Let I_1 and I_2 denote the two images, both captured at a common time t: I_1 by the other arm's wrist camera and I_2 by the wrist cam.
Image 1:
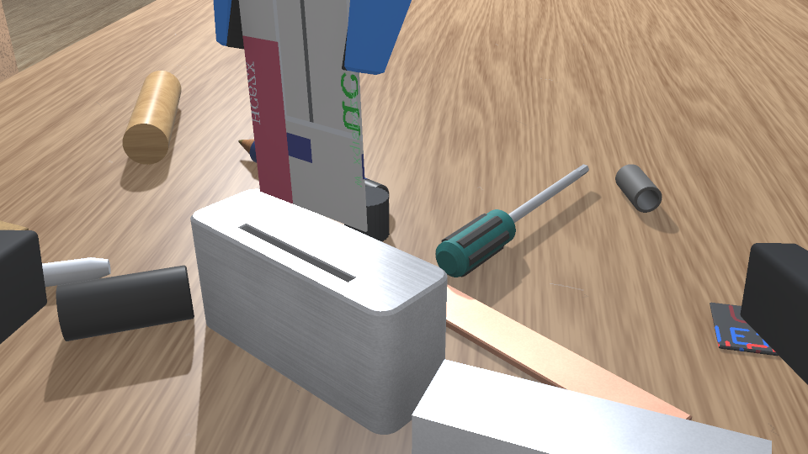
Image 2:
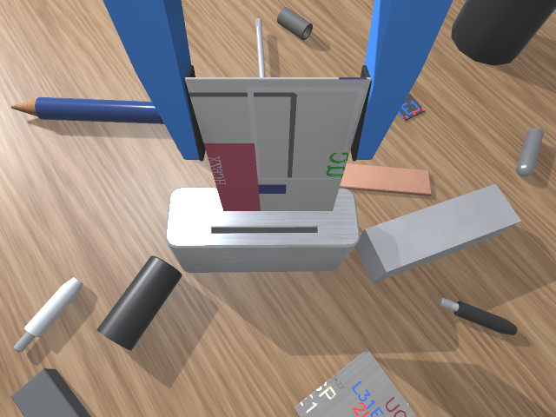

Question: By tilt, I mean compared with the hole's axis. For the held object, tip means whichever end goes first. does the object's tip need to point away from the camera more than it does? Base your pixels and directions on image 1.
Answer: yes

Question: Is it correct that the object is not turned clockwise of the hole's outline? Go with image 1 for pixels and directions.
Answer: No

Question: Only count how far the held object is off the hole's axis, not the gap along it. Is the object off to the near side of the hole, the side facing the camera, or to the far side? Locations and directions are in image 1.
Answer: near

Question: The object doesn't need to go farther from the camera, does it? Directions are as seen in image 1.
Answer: Yes, it does.

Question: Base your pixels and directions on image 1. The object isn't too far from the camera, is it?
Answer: No, it isn't.

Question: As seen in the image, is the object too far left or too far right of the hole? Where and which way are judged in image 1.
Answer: Too far right

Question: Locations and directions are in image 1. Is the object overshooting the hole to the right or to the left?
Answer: right

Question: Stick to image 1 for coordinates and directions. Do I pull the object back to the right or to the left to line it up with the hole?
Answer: left
